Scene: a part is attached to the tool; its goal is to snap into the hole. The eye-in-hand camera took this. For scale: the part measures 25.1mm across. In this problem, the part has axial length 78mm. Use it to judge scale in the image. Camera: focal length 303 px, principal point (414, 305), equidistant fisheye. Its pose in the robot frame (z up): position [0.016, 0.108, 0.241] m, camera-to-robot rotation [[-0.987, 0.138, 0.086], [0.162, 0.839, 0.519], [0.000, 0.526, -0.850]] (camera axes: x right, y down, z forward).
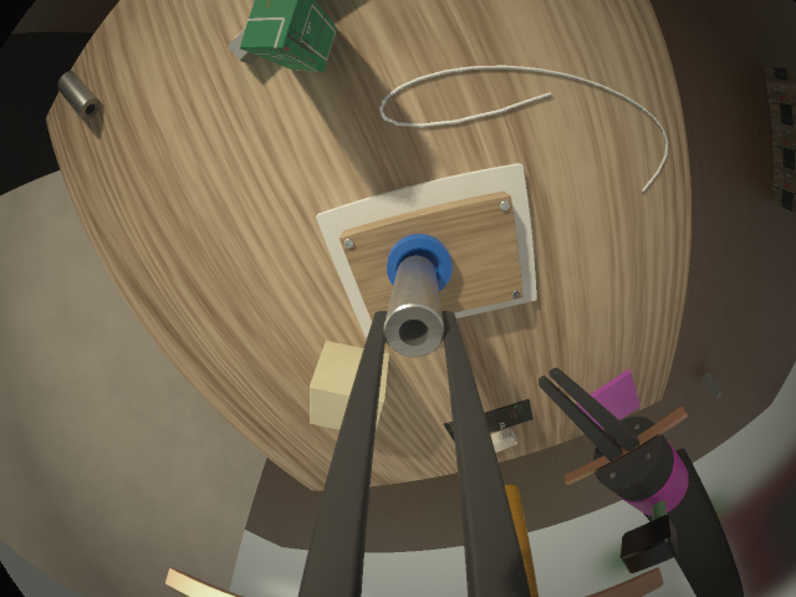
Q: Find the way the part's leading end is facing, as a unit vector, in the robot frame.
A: [0.00, 0.14, -0.99]
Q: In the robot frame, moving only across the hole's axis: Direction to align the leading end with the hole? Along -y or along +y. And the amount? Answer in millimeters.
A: -y, 2.4 mm
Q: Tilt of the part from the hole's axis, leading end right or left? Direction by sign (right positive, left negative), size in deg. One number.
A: 1
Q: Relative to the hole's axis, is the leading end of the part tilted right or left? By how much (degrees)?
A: Right, 1°
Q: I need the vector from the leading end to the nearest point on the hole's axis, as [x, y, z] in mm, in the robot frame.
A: [-2.4, -2.4, 0.0]
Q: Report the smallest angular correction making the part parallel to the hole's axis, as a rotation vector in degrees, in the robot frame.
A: [-8, 0, 0]
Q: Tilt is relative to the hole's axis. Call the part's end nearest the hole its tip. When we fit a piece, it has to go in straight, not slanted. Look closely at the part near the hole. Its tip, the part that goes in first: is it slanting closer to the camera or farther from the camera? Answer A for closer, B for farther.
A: B
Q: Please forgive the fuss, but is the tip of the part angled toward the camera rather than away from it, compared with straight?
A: No
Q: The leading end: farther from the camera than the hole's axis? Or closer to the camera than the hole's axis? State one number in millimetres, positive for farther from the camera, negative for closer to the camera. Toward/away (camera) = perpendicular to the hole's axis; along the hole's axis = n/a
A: 2.7
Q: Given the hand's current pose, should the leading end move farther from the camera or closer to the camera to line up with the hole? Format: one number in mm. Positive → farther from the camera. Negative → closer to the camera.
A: -2.7
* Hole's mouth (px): (419, 269)
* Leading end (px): (416, 274)
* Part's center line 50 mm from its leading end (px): (415, 305)
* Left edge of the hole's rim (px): (399, 269)
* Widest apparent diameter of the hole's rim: 40 px
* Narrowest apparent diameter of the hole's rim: 36 px
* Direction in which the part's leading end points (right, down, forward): [0.02, -0.40, 0.92]
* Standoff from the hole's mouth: 1.9 mm
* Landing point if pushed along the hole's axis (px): (416, 273)
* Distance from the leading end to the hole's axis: 3.4 mm
